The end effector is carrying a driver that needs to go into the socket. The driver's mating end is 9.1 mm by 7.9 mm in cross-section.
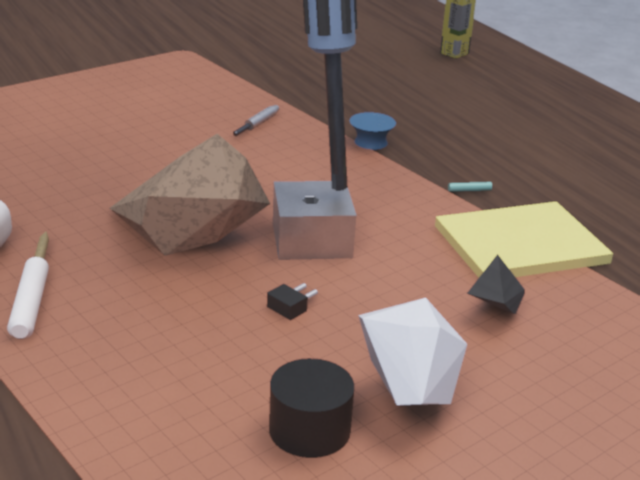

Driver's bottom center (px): [339, 188]
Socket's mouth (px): [310, 199]
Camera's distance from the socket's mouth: 55.5 cm
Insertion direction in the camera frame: [-0.05, 0.86, 0.51]
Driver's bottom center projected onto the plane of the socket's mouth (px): [339, 196]
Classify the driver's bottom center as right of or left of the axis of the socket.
Right
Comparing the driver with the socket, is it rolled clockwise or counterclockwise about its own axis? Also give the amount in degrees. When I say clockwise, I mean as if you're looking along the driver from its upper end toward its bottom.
Hard to tell from this view: somewhere between 24° clockwise and 5° counterclockwise. I'd look again from closer, or from another side.
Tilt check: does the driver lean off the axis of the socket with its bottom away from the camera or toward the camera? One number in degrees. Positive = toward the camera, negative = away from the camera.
8
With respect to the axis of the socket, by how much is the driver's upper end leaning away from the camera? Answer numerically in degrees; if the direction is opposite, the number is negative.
8
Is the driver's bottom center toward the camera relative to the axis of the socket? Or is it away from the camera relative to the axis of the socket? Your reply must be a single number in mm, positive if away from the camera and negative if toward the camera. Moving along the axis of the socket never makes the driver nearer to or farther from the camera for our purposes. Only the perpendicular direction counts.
5.7
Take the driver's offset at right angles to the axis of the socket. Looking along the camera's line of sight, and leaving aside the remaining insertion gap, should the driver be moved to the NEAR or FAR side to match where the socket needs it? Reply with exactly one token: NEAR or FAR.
NEAR
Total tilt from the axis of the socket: 10°
